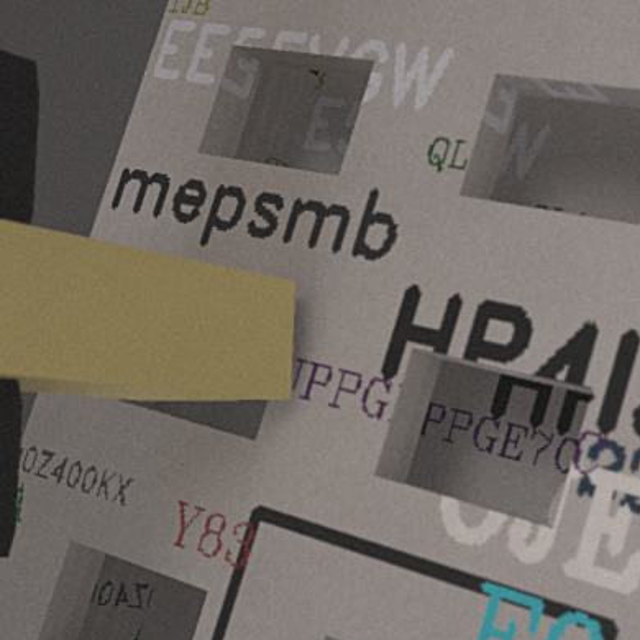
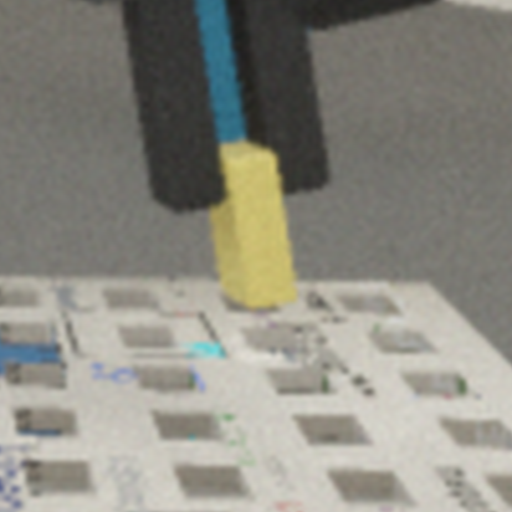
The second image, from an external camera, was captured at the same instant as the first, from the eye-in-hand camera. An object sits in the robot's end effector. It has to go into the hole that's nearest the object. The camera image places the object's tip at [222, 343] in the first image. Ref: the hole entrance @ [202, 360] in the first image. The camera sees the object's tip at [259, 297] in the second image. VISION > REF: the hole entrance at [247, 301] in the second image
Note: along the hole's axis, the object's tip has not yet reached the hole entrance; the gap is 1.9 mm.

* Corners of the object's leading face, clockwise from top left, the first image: [158, 294], [294, 286], [290, 395], [153, 396]
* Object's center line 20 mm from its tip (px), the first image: [29, 316]
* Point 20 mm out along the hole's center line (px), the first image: [19, 304]
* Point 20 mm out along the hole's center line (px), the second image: [246, 215]
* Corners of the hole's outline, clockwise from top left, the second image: [215, 291], [267, 292], [281, 311], [227, 311]
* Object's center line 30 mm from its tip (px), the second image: [238, 168]
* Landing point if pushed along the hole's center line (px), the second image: [259, 305]
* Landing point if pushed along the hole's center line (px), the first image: [237, 348]
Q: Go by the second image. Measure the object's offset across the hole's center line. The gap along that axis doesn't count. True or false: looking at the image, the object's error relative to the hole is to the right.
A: True
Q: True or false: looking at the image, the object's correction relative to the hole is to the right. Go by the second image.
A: False
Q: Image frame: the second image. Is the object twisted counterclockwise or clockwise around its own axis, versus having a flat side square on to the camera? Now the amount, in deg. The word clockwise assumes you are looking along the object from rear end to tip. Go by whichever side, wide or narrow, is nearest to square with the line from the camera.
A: Hard to tell from this view: probably between 0° and 29° counterclockwise. I'd look again from closer, or from another side.
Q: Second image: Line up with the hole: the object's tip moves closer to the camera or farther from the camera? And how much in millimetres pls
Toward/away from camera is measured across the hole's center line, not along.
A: Farther, 3 mm
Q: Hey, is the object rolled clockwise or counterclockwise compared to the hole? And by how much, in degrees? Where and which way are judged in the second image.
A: Counterclockwise, 12°
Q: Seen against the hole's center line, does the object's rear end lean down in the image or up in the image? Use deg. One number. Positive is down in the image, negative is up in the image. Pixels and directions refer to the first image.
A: 8
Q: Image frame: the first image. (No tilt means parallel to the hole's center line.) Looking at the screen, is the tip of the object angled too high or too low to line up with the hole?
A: Too high
